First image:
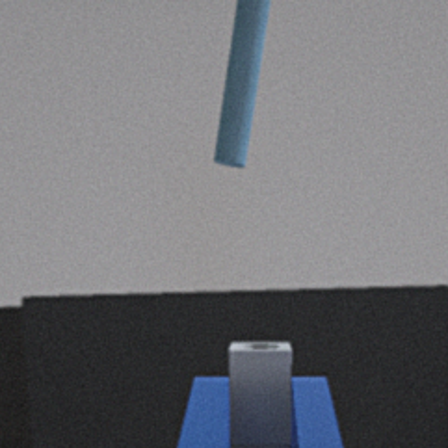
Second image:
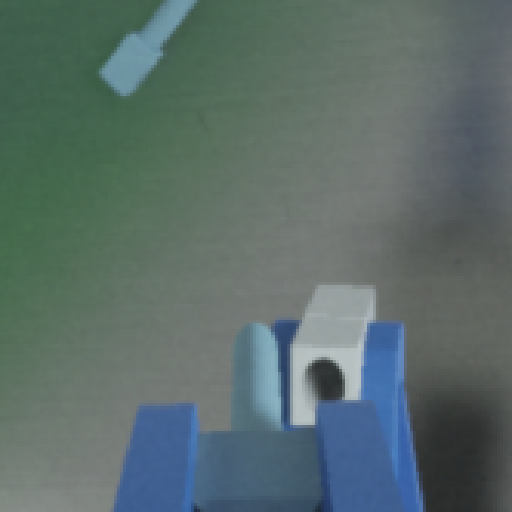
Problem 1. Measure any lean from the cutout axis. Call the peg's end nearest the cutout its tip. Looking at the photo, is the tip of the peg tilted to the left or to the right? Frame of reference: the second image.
To the left.

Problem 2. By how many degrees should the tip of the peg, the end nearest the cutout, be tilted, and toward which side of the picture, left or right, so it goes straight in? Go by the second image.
8.6° to the right

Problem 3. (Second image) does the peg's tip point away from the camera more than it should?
yes

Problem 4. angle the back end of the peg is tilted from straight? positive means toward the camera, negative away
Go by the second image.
+3.6°

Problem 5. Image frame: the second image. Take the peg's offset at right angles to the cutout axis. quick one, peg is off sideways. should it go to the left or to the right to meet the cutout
to the right

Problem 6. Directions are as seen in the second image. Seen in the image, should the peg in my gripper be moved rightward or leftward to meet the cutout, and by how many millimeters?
Rightward, 9.3 mm

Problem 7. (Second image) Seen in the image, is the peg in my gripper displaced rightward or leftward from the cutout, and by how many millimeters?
Leftward, 9.3 mm

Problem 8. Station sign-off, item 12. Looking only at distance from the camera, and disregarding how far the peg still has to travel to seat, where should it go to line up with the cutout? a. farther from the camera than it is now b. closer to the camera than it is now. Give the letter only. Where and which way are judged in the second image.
a

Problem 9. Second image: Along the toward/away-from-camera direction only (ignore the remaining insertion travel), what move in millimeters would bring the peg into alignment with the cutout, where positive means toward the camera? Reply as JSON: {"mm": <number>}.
{"mm": -10.7}

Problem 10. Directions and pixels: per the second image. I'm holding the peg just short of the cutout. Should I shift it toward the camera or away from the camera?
I should shift it away from the camera.
